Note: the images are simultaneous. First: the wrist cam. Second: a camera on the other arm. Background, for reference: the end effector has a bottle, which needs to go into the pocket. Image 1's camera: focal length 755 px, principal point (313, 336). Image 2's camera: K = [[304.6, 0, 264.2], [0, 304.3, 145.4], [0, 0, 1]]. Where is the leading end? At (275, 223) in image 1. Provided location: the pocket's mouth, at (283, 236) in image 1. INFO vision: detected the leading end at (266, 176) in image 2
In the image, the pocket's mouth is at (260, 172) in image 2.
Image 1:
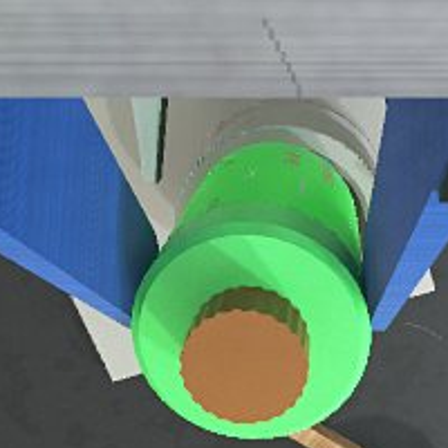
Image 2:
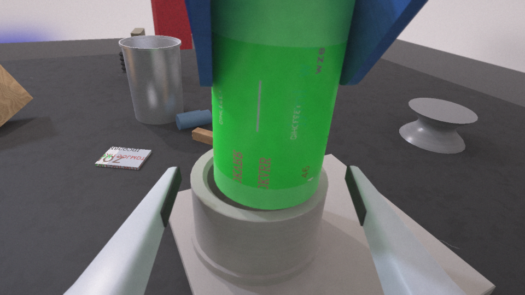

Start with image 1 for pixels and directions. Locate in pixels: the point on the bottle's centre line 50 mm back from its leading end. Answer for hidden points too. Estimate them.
(262, 283)
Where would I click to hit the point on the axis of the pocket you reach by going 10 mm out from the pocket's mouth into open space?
(281, 247)
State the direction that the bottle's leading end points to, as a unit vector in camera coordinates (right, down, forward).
[0.02, -0.43, 0.90]
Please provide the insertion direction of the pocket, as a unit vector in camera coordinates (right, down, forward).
[0.01, -0.44, 0.90]
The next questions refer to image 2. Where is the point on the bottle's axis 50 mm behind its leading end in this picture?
(275, 73)
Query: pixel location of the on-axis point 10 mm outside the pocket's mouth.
(261, 154)
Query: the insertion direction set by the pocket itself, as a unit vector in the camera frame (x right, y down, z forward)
[-0.06, 0.86, 0.51]
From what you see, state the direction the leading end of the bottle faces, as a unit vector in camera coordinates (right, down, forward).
[-0.07, 0.85, 0.52]
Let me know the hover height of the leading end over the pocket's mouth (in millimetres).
0.5 mm
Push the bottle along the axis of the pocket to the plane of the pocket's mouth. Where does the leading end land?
(266, 177)
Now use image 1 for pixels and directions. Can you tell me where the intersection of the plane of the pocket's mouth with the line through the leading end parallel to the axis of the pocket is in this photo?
(275, 222)
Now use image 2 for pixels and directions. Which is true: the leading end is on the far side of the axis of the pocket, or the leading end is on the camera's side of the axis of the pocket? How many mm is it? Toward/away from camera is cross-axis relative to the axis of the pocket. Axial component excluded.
Camera's side, 3.9 mm
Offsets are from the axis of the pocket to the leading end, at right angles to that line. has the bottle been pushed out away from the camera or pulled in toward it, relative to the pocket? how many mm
pulled in toward the camera, 3.9 mm
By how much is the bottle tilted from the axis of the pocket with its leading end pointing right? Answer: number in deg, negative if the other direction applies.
-1
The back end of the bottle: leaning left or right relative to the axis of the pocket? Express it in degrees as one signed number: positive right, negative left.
1
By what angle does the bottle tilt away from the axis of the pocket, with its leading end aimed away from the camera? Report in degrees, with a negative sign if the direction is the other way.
1
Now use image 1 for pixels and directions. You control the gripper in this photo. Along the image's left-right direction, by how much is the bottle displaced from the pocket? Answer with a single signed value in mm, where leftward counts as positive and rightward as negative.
+3.0 mm
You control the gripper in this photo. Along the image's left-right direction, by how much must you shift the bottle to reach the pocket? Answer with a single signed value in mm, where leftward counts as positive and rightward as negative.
-3.0 mm
